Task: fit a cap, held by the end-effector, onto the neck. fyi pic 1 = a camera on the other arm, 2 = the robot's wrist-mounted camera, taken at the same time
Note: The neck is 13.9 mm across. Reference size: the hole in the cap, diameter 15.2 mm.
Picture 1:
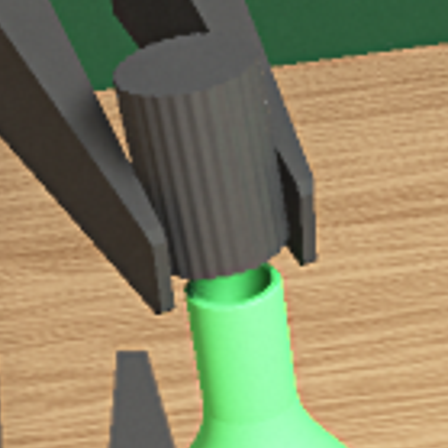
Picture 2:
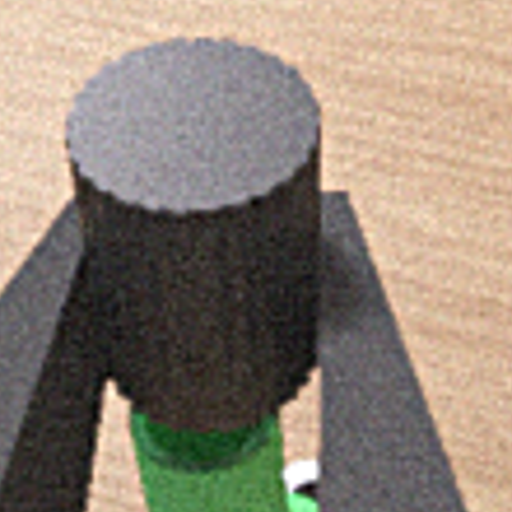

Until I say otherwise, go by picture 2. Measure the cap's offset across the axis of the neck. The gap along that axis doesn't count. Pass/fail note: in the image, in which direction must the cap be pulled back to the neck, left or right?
Left
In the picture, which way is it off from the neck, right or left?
right
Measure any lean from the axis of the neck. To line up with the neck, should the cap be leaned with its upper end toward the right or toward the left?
Its upper end should be leaned toward the left.
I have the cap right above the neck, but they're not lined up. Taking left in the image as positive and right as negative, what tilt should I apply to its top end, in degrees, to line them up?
2°
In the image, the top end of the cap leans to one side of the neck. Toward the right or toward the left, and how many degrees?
Toward the right, 2°
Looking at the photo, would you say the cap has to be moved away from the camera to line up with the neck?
No
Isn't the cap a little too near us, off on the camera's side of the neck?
No
